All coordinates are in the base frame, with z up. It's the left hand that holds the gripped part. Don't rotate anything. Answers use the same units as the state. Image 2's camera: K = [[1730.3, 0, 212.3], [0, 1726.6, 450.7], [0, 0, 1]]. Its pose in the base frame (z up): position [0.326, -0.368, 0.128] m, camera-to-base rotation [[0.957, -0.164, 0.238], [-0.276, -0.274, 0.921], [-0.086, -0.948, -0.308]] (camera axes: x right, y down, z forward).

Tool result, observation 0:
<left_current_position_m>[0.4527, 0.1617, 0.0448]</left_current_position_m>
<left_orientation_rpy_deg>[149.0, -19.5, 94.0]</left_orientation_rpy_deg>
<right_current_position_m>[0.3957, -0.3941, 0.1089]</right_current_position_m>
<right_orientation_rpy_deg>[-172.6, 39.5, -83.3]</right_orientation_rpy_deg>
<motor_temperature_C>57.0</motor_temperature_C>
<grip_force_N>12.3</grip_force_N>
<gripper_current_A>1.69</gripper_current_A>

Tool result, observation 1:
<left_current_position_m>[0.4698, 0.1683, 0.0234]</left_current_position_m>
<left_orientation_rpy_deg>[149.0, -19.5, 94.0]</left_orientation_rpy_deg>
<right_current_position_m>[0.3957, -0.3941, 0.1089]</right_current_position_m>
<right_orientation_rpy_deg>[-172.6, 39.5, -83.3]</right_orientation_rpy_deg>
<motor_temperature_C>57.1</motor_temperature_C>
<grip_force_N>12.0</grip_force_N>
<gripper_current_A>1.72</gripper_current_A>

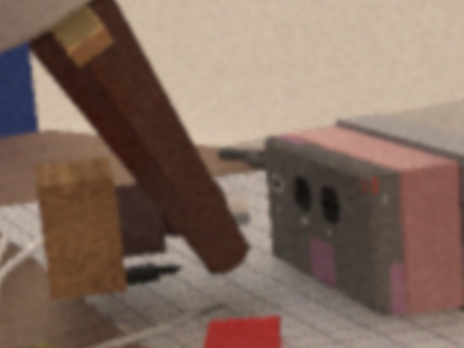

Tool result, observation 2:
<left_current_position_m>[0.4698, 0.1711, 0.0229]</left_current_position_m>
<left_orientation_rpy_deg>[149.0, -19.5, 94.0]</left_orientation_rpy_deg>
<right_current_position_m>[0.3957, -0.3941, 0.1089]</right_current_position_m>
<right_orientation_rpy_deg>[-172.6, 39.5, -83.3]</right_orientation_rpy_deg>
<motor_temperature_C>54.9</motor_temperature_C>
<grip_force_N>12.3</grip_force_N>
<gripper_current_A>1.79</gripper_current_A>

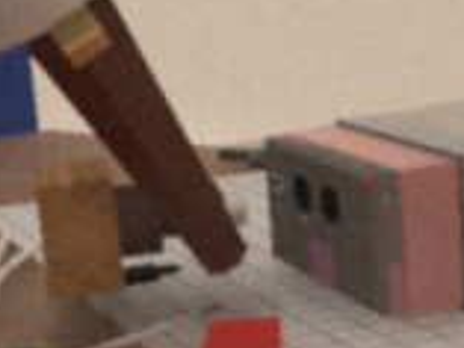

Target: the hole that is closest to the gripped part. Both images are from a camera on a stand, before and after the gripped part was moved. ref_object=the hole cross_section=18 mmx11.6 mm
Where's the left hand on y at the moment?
0.1711
